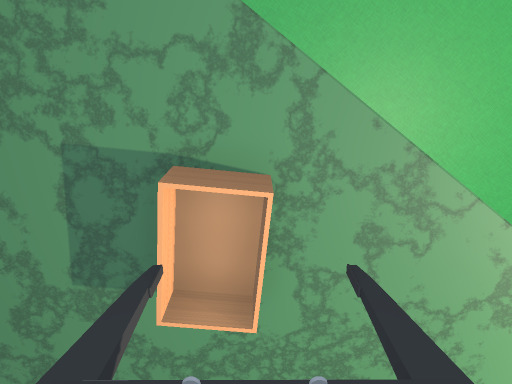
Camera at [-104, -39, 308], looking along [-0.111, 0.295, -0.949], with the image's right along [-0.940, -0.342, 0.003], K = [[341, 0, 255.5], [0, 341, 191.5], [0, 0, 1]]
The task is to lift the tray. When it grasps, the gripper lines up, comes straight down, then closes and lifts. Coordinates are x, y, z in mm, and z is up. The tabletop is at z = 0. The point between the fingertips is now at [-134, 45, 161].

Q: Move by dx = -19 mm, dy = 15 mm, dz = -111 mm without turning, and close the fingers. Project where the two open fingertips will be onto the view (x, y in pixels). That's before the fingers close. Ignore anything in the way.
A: [215, 219] and [325, 219]

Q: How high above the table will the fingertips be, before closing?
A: 50 mm

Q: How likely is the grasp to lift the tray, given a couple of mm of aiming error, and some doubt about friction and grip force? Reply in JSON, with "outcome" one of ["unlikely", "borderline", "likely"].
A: {"outcome": "borderline"}

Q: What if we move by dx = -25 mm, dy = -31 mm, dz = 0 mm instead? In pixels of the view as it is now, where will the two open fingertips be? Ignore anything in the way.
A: [230, 230] and [421, 230]

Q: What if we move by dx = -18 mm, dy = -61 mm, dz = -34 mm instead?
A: [240, 152] and [407, 152]
